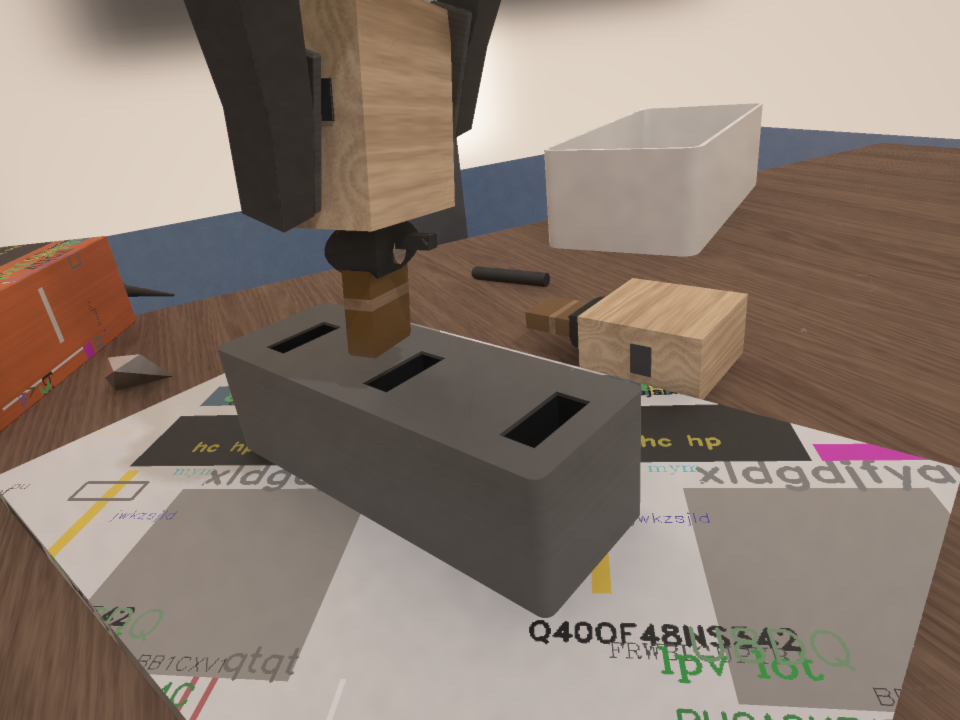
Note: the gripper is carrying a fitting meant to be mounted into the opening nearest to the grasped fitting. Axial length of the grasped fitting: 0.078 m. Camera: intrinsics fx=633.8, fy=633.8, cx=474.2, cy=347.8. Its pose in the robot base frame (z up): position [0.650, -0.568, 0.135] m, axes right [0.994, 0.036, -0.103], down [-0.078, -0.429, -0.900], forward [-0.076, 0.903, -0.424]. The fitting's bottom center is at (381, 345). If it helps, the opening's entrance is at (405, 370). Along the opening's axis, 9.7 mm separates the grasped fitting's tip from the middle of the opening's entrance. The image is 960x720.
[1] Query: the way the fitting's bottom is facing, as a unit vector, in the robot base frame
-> [-0.08, -0.11, -0.99]
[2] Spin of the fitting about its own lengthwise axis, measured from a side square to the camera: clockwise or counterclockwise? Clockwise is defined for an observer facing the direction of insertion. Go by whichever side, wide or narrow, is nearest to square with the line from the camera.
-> Clockwise
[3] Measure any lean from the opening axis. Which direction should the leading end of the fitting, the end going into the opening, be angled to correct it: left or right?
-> right
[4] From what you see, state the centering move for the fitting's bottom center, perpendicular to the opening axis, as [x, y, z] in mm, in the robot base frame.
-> [4.1, 4.0, 0.0]
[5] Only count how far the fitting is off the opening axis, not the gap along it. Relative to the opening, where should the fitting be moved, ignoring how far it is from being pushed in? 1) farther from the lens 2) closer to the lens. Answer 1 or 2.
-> 1
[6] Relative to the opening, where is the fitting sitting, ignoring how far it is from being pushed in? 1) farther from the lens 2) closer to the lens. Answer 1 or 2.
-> 2
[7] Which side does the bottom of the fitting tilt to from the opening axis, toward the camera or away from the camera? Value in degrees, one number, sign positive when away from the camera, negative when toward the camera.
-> -5.0
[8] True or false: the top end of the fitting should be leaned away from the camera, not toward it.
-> False
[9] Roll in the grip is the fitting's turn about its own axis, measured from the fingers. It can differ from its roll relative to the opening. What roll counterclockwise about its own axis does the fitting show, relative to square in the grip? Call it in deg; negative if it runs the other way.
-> 9.2
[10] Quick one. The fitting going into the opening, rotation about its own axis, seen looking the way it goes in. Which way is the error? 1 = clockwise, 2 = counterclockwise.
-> 2
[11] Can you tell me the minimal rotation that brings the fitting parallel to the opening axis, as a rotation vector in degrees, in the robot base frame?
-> [6, -5, 0]
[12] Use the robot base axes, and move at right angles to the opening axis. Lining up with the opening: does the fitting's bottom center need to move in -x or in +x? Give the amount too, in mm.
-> +x, 4 mm
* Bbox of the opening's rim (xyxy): [365, 352, 442, 390]
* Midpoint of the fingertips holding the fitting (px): (376, 163)
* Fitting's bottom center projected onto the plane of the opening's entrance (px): (387, 378)
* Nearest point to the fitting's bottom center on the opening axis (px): (399, 337)
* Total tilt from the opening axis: 7.9°
